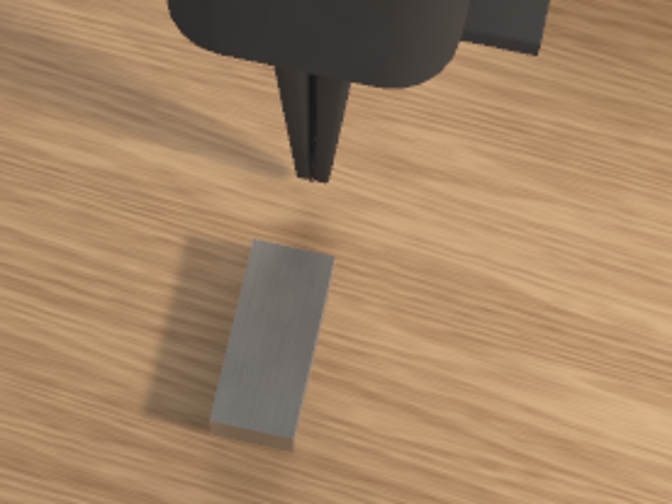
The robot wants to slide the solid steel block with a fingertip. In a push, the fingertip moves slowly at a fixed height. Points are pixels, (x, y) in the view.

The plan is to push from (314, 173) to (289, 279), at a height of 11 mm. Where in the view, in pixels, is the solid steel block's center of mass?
(273, 346)

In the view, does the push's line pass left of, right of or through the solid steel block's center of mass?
Through it

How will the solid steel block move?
It slides along with almost no turn.
